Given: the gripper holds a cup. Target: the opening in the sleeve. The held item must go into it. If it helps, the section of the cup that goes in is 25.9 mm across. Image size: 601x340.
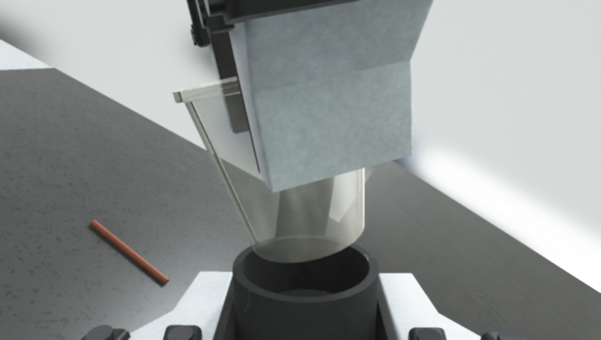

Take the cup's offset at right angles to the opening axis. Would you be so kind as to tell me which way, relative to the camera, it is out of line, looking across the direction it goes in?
Away from the camera
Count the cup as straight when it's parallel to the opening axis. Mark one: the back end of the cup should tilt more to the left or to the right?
right
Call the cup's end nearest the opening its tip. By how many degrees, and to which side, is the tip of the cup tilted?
12° to the right
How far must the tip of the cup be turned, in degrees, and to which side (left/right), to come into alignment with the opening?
12 degrees, left
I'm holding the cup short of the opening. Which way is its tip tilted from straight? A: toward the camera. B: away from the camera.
B
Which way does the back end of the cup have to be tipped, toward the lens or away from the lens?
Away from the lens
